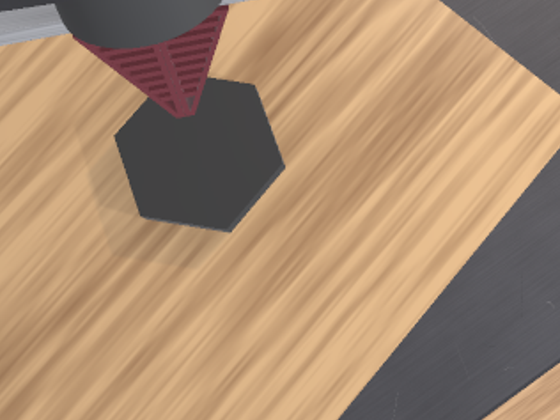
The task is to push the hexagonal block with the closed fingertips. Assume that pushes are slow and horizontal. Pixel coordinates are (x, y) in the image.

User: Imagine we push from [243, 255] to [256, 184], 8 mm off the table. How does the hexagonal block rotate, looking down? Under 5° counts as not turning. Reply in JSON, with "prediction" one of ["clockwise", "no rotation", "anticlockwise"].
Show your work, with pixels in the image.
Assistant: In the image, it goes mostly up.
The center of mass is at [200, 151].
The push's line passes right of the center of mass.
Pushing up, right of the center of mass, turns it counterclockwise.
Answer: {"prediction": "anticlockwise"}
